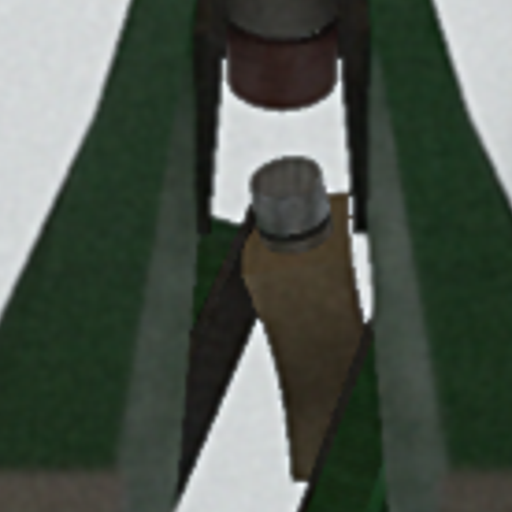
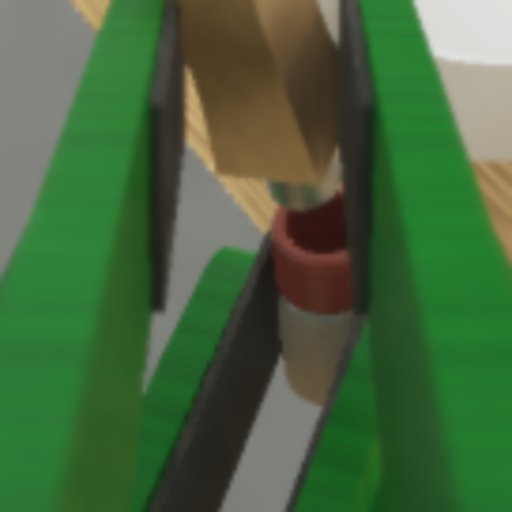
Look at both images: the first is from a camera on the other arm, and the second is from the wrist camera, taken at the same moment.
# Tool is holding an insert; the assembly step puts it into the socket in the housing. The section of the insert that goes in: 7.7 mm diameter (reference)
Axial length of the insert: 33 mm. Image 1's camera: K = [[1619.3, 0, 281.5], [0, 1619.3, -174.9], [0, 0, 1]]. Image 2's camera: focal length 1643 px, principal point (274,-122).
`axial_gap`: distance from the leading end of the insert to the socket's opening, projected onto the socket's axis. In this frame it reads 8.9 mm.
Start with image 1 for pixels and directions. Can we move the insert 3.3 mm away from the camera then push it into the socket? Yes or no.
No. Tilt the insert's back end 11° left and 4° away from the camera, pivoting on its tip. Then make that move, and push it straight in.
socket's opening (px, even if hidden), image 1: (281,82)
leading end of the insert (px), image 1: (284,175)
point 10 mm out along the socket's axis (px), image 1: (281,164)
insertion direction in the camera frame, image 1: [0.00, -0.91, -0.42]
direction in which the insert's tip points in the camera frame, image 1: [-0.18, -0.92, -0.34]
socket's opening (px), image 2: (324,221)
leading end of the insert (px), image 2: (306,181)
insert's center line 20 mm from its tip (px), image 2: (252,31)
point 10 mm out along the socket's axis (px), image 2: (319,151)
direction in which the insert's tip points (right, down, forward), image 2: [0.26, 0.79, 0.56]
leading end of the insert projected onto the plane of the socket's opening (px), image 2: (311,244)
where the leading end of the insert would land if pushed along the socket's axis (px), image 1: (284,101)

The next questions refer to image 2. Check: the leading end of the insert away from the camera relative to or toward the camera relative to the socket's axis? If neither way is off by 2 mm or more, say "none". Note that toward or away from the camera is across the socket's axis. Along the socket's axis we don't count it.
toward
